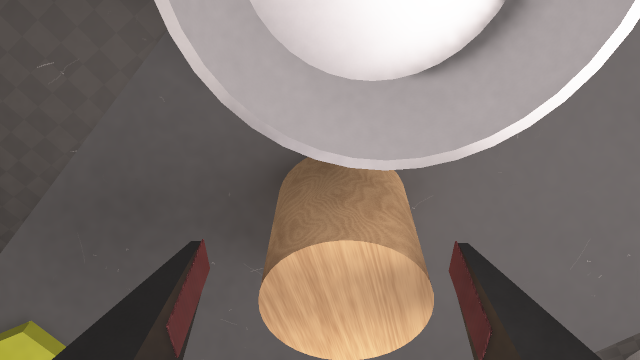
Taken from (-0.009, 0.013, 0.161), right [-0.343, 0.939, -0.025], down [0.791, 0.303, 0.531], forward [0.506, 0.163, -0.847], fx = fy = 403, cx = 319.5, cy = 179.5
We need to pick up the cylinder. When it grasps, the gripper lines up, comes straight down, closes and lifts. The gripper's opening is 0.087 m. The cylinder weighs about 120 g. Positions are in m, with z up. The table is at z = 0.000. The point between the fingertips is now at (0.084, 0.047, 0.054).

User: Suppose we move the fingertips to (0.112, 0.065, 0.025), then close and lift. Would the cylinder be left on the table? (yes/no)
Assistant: no

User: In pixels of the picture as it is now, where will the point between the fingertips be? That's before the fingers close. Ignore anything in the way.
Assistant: (343, 264)
